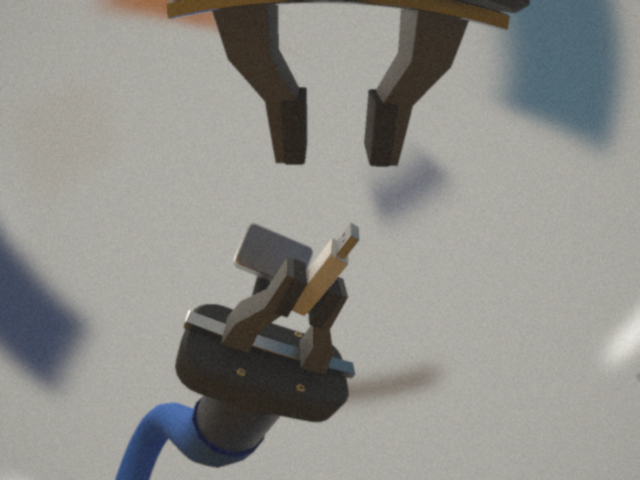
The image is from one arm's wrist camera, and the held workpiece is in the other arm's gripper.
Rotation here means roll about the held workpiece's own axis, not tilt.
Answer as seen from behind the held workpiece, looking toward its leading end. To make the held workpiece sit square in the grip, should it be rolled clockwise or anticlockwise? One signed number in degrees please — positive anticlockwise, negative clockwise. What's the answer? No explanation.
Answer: -7
